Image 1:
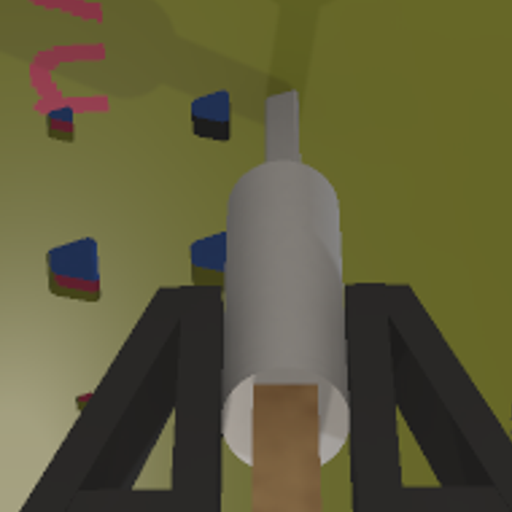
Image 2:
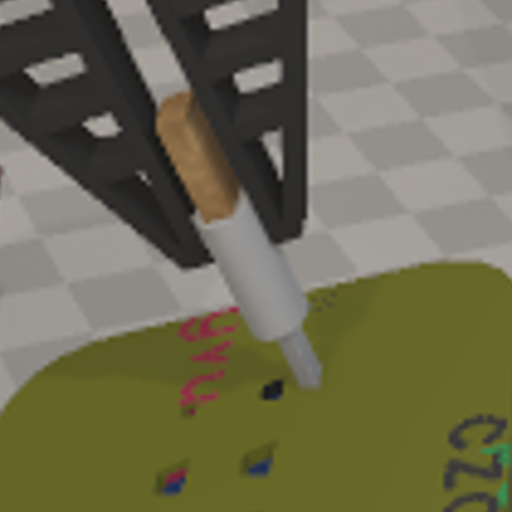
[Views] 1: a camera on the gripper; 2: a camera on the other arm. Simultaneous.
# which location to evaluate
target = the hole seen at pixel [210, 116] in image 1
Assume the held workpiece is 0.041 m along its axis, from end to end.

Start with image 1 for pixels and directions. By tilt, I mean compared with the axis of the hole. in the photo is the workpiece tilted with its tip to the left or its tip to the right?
right
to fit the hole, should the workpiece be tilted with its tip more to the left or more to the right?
left
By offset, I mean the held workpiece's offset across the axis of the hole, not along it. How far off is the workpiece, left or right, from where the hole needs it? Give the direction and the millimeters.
5.3 mm right
